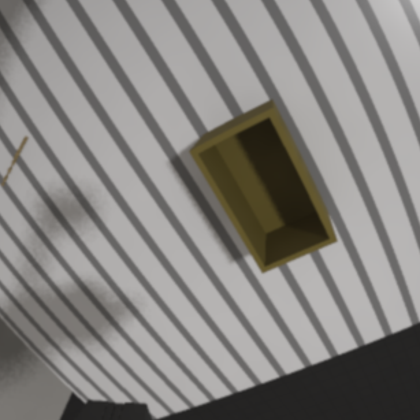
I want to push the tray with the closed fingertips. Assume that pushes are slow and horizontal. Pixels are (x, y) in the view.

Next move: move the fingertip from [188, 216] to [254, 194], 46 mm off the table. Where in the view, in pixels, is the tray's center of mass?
[267, 181]

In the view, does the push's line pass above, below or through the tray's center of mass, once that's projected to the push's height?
Through it

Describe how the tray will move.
It slides along with almost no turn.
